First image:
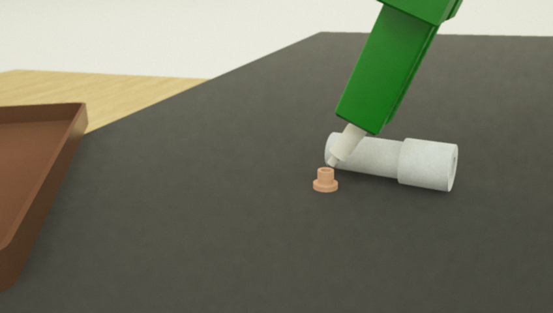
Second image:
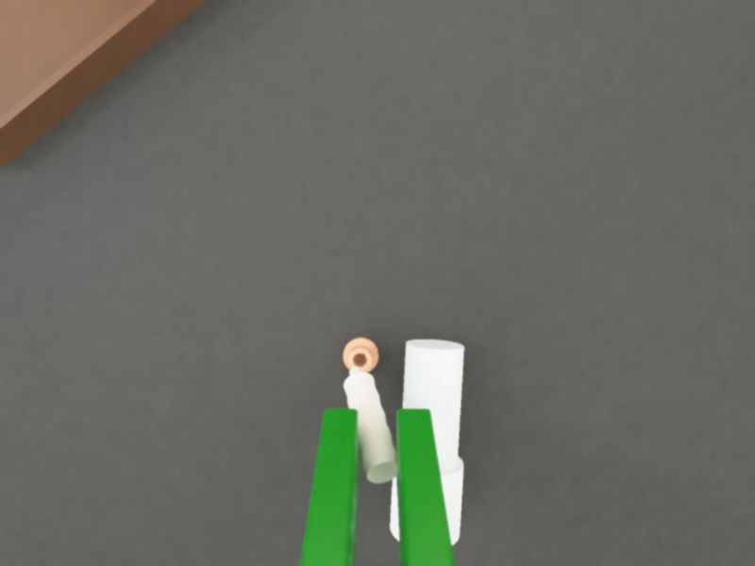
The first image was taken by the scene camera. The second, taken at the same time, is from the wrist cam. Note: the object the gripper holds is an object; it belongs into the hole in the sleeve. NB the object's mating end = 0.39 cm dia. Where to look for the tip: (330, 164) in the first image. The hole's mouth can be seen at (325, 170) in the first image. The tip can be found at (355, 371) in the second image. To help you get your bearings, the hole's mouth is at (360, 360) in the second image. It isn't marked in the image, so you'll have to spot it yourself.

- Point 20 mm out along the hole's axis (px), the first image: (326, 128)
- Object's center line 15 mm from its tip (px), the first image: (350, 138)
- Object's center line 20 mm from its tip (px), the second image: (369, 422)
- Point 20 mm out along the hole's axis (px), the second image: (357, 375)
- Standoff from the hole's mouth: 3.5 mm
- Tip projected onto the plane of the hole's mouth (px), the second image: (356, 368)
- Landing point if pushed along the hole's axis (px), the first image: (330, 171)

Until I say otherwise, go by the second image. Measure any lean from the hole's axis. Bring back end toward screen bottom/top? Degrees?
Toward screen top, 31°

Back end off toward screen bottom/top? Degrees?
Toward screen bottom, 31°

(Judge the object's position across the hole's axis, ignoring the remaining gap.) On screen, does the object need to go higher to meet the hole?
Yes

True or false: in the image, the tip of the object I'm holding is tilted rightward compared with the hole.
False

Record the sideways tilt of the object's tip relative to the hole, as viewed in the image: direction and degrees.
Left, 14°

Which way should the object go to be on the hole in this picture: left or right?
right

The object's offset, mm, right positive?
-1.3 mm

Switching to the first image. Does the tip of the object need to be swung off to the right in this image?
Yes.
